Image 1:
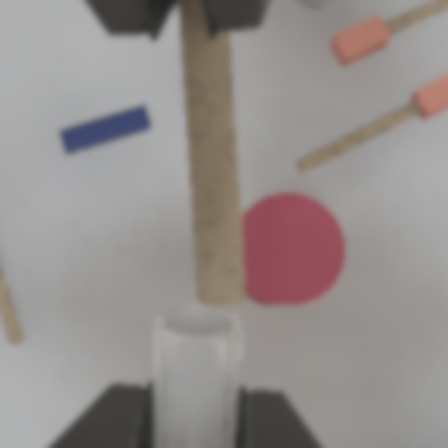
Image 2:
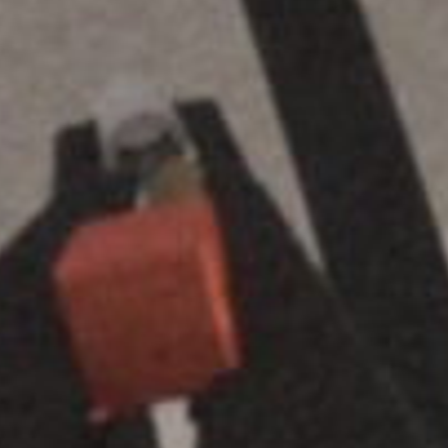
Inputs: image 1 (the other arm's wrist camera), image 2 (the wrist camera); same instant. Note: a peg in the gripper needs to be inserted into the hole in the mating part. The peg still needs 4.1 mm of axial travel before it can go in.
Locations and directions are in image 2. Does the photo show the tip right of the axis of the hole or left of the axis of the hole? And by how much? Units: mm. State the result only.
Right, 3 mm

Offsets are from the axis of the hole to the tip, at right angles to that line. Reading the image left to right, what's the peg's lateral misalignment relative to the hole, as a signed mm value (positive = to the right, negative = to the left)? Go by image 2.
+3 mm

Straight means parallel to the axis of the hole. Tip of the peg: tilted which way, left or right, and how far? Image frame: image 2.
6° to the right

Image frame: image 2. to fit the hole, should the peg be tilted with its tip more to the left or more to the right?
left

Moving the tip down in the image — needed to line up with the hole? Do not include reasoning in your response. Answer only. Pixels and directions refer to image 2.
No

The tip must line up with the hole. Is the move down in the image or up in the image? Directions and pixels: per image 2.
Up

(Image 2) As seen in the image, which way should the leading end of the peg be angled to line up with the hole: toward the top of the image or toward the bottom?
top

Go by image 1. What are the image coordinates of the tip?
(221, 298)

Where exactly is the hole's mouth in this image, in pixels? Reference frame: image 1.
(198, 322)

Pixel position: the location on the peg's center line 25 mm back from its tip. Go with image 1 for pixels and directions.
(207, 74)

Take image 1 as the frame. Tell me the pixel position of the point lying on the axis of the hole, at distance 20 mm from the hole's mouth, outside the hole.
(203, 154)

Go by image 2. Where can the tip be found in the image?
(178, 181)

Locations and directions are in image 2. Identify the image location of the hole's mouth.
(148, 155)

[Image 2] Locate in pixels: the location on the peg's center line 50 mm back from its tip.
(159, 272)

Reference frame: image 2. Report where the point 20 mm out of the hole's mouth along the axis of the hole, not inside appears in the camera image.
(161, 194)

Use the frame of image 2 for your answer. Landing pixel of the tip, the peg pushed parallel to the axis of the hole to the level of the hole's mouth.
(175, 173)

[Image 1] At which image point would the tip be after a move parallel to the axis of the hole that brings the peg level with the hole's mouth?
(220, 332)
